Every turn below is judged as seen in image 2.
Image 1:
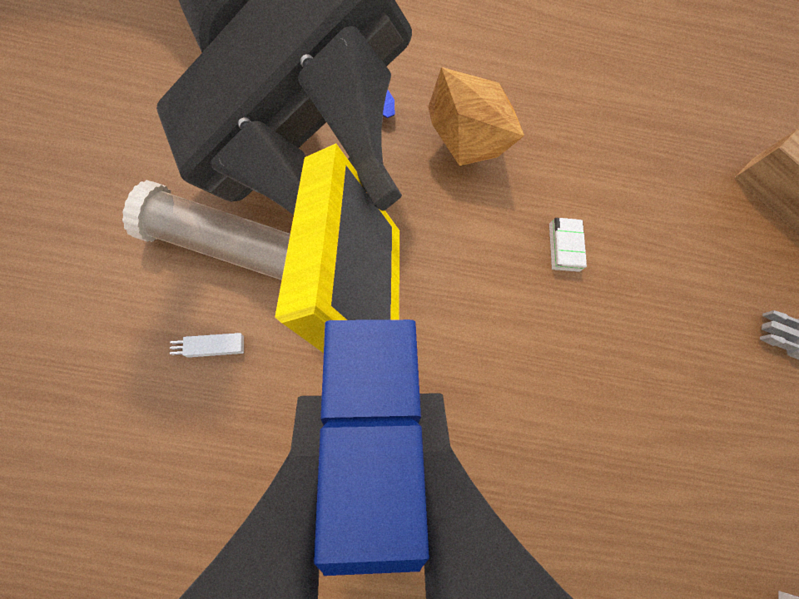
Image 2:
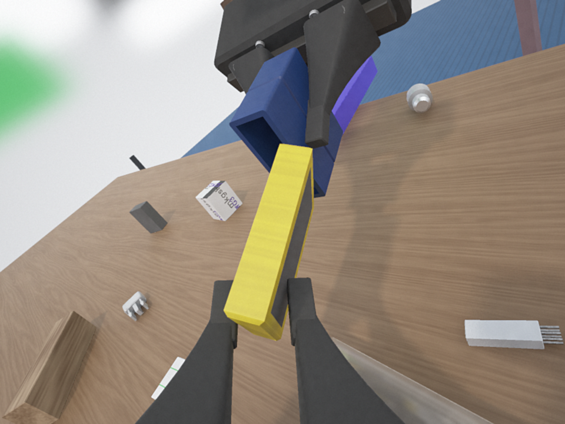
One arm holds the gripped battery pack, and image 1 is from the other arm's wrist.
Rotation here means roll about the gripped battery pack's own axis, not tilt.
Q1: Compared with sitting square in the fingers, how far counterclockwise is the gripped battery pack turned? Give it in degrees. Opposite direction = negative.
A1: 9

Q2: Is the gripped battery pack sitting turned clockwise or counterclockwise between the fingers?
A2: counterclockwise

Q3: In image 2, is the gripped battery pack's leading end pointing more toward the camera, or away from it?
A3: away
